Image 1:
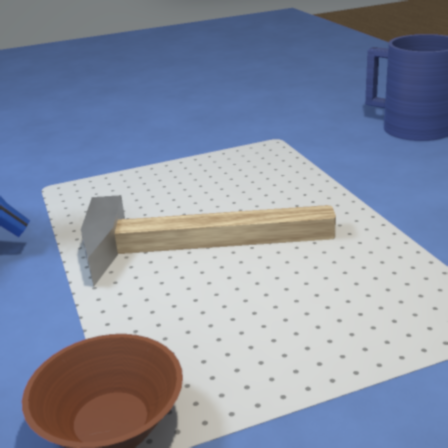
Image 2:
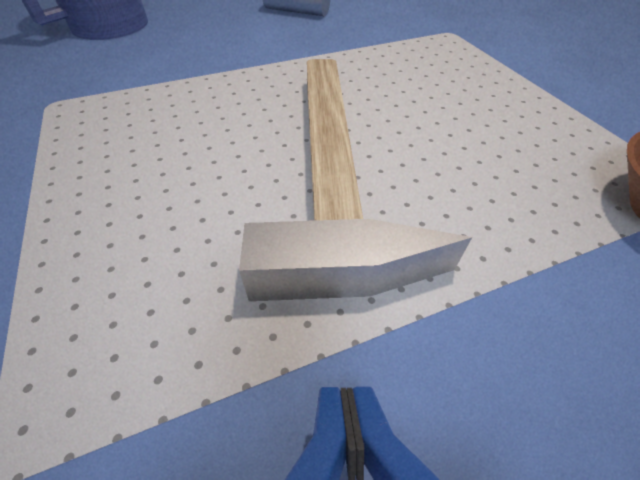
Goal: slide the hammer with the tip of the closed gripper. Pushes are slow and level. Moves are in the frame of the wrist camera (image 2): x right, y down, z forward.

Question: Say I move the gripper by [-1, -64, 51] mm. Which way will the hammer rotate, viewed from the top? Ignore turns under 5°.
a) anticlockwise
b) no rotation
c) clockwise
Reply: b

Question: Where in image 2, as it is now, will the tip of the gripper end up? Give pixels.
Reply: [335, 223]

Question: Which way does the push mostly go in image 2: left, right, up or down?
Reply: up

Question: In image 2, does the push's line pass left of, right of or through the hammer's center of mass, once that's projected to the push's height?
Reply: Through it

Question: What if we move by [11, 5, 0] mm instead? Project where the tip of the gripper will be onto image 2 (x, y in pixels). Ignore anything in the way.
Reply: [379, 415]

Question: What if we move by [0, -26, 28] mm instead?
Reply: [341, 309]

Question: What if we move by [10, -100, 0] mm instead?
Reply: [375, 109]
